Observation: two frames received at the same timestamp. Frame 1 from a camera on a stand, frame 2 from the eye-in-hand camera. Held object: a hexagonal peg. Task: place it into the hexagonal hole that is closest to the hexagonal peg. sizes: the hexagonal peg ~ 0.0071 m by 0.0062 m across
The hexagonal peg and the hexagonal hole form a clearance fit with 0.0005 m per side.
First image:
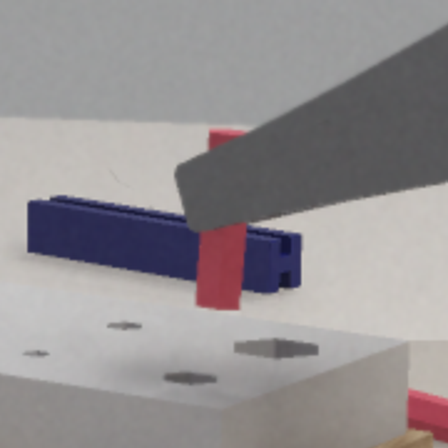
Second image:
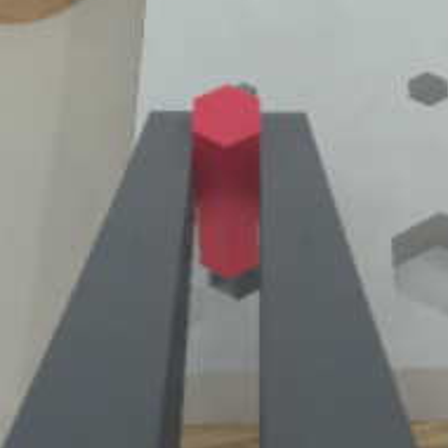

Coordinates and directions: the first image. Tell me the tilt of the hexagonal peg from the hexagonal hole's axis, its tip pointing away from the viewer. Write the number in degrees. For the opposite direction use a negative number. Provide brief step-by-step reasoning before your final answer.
If it were straight, the hexagonal peg would be seen about 78° from end-on
It's seen about 81° from end-on
Its top leans 81 - 78 = 3° away from the viewer, so its tip points toward the viewer
Answer: -3
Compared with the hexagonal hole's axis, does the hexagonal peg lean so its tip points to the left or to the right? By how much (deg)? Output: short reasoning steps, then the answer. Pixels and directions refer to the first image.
Tip at (217, 306)
20 mm back along its center line: (229, 162)
If it were straight, that would be at (221, 162)
The difference has a component of 7.8 px to the right
At about 7.31 px/mm, that's 7.8 / 7.31 = 1.1 mm
Its top leans asin(1.1 / 20) = 3° that way, so its tip points to the left
Answer: Left, 3°
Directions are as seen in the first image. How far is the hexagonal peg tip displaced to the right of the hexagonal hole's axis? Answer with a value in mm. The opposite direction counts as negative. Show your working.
Tip at (217, 306), hexagonal hole at (190, 377)
Gap along the axis ≈ 10.8 mm
Pushed straight in, it lands at (215, 382)
Its miss has a component of 24.6 px to the right
Scale that way ≈ 7.19 px/mm
Offset = 24.6 / 7.19 = 3.4 mm
Answer: 3.4
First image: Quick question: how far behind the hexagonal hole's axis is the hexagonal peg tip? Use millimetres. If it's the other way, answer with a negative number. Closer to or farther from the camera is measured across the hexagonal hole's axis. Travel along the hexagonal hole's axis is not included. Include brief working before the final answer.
The first image: tip at (217, 306), hexagonal hole at (190, 377)
The second image: tip at (228, 249), hexagonal hole at (239, 267)
Let g be the gap along the axis, d the offset away from the first image's camera, and s the offset to the right in the first image
s ≈ 3.4 mm
In the first image it looks 10.0 mm out along the axis: 0.98 g + 0.22 d = 10.0
In the second image it looks -0.8 mm across the axis (right is positive): 0.92 d + 0.38 s = -0.8
Solving: g = 10.7 mm, d = -2.3 mm
Answer: -2.3
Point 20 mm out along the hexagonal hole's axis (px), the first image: (194, 236)
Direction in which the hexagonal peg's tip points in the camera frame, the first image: [-0.06, 0.98, 0.19]
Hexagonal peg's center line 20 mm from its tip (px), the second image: (227, 141)
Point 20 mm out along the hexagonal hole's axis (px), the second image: (225, 168)
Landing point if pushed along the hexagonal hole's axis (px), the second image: (236, 298)
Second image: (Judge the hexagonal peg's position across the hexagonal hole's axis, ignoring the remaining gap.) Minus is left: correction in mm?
0.8 mm
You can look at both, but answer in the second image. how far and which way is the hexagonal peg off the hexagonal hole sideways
0.8 mm left
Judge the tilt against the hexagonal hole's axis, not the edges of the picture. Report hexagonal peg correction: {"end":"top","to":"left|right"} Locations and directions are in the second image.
{"end":"top","to":"left"}
